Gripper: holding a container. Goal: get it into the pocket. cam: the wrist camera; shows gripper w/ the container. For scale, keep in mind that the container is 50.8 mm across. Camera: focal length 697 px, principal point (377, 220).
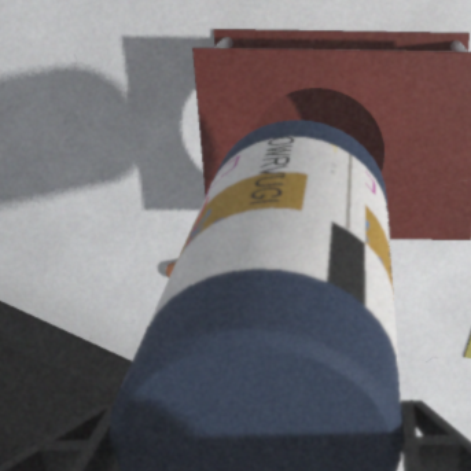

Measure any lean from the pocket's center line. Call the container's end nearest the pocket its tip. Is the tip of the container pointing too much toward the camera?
Yes
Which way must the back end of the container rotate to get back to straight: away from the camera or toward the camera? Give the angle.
Toward the camera, 4°
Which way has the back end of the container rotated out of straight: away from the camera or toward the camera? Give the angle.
Away from the camera, 4°
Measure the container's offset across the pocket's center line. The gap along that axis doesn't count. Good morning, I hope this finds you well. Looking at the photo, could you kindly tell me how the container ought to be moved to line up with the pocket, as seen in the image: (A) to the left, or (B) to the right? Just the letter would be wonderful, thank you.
B
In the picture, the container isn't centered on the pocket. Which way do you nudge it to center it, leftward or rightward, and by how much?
Rightward, 3.3 mm
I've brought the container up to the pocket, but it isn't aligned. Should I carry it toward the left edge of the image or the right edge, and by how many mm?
The right edge, 3.3 mm
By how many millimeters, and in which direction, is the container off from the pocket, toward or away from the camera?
9.9 mm toward the camera
